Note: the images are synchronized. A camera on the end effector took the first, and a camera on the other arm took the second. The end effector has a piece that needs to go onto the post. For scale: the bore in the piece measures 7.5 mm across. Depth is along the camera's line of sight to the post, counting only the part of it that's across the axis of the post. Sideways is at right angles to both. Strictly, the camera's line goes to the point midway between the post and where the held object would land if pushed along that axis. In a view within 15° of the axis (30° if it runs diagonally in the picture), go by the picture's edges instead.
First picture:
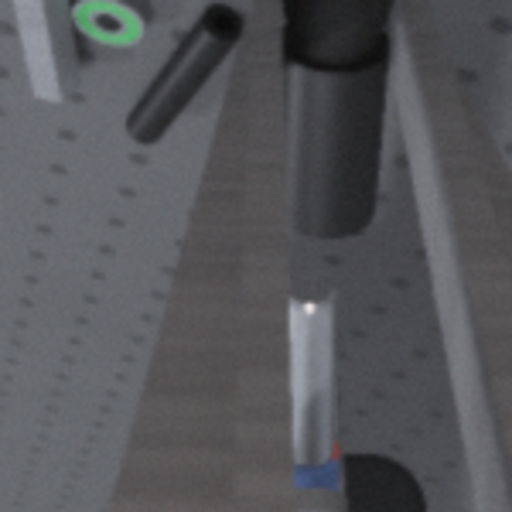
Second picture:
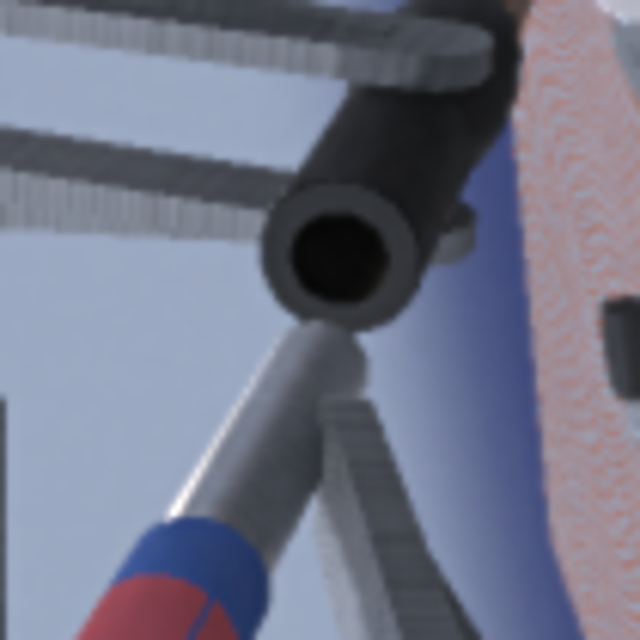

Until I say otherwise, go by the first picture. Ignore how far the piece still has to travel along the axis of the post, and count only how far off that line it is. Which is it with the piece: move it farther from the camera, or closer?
Move it farther from the camera, 2.1 mm.

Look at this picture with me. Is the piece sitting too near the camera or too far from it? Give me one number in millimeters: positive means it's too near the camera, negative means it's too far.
+2.1 mm

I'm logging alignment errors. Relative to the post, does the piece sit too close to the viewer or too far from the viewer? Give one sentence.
It sits too close to the viewer.

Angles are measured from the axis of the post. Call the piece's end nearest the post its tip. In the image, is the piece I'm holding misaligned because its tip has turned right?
No

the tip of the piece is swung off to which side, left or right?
left

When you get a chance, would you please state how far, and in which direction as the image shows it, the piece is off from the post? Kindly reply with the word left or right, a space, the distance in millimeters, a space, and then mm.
right 1.8 mm

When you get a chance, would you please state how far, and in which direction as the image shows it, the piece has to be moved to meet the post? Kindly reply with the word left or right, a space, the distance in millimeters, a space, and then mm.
left 1.8 mm
